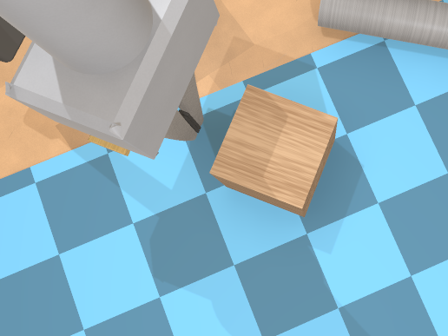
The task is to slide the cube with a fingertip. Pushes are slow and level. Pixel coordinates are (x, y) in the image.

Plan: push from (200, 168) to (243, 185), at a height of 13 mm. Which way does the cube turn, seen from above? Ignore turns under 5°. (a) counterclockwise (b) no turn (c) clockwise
a
